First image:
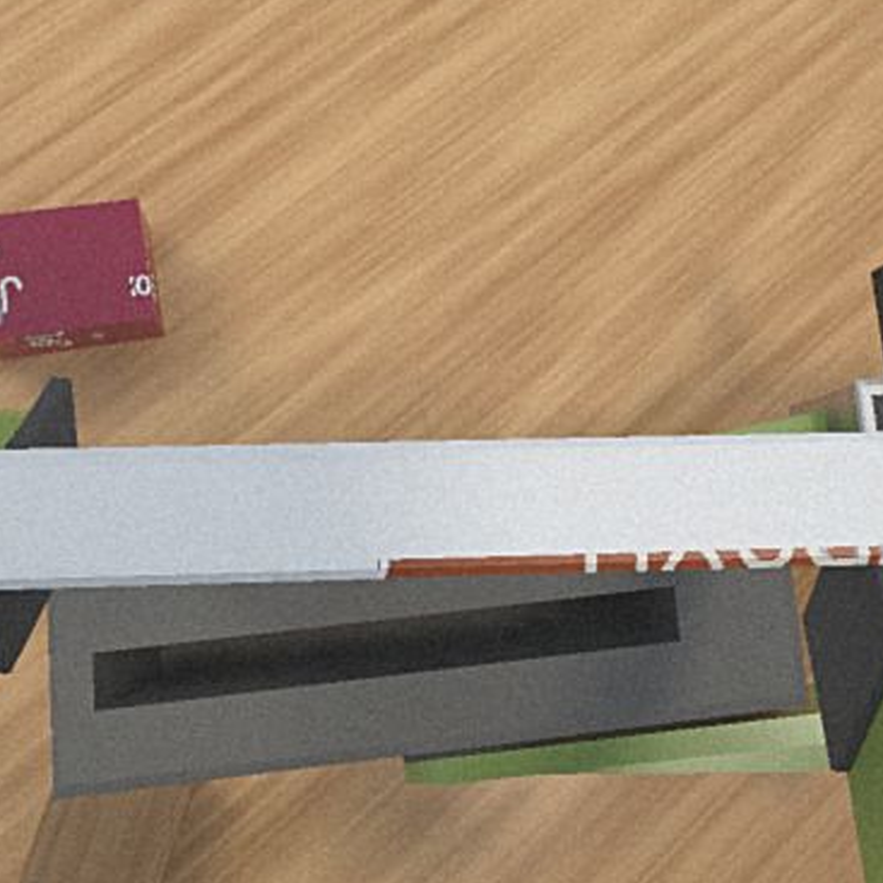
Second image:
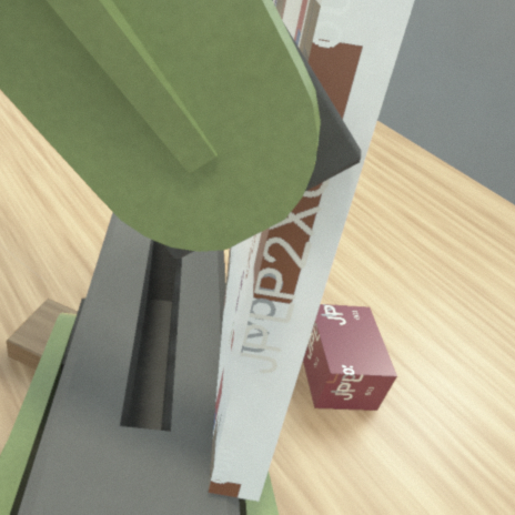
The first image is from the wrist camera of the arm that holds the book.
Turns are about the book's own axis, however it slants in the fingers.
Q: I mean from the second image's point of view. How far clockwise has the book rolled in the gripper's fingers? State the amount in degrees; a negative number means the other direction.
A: -8.6
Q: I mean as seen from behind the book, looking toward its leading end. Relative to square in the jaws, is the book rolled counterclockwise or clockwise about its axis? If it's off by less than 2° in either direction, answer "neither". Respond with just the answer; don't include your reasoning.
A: counterclockwise
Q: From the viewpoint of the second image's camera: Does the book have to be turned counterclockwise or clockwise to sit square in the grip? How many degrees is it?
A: clockwise, 8.6°
